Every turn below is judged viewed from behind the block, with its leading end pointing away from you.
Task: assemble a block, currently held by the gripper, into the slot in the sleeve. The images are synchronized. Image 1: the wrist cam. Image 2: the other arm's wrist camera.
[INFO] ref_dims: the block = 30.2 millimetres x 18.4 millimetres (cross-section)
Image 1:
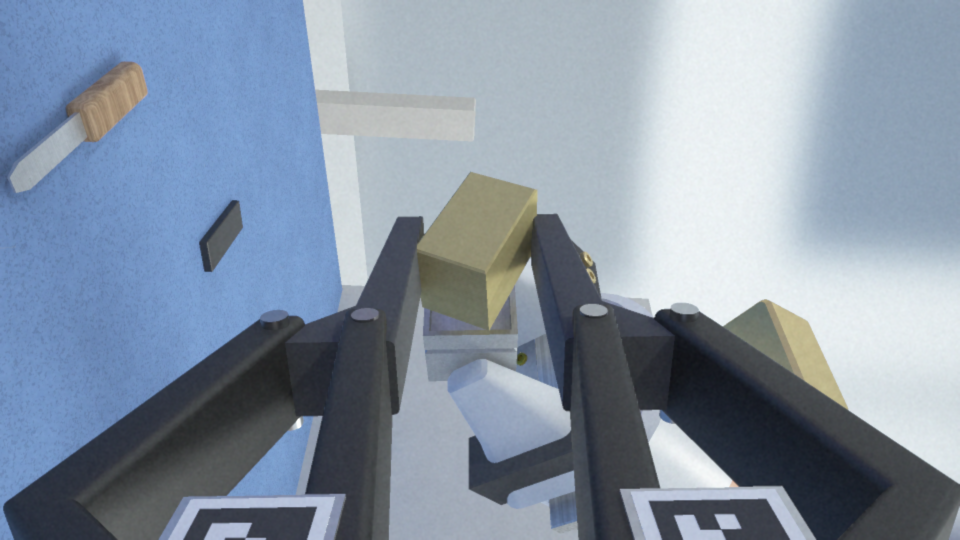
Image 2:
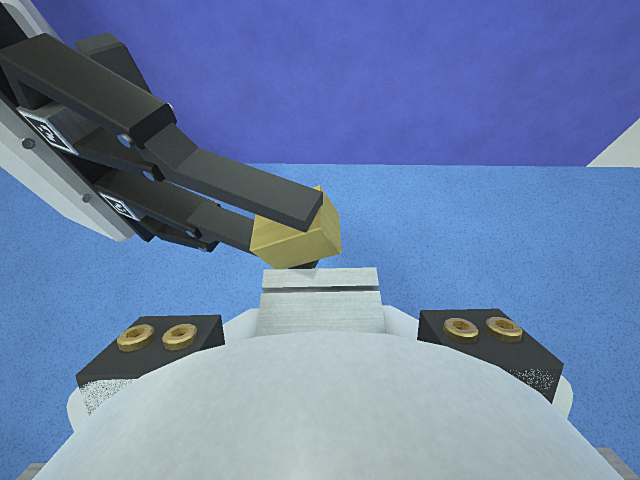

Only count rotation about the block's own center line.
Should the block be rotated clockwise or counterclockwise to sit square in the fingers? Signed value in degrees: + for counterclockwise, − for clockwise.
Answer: +26

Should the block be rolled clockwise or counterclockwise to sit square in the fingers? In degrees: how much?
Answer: 26 degrees counterclockwise
